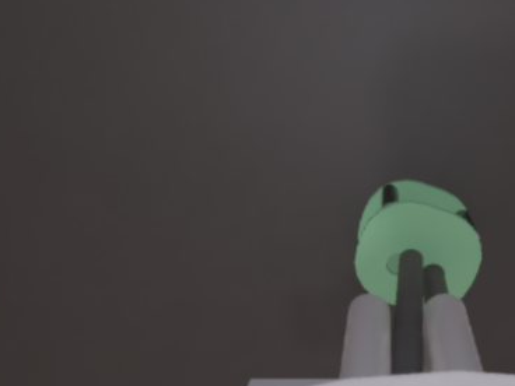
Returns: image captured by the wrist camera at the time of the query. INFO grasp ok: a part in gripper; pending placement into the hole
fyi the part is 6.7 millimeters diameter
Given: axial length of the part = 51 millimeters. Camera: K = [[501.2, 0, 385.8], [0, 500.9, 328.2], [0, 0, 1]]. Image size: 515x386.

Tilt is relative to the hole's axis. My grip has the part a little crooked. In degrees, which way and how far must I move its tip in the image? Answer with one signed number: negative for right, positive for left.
4.0°

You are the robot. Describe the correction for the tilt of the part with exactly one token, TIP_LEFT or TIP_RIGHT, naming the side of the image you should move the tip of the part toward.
TIP_LEFT

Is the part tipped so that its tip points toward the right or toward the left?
Its tip points toward the right.

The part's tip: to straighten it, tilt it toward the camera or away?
Away, by 4.4°.

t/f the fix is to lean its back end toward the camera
true

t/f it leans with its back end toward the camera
false

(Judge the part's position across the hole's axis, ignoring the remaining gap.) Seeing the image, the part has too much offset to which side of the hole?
The right

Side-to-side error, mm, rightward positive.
3.5 mm

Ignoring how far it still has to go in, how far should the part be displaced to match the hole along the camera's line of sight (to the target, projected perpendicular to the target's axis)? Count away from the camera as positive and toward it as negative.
+2.3 mm

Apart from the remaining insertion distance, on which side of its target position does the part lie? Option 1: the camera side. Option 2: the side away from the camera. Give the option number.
1
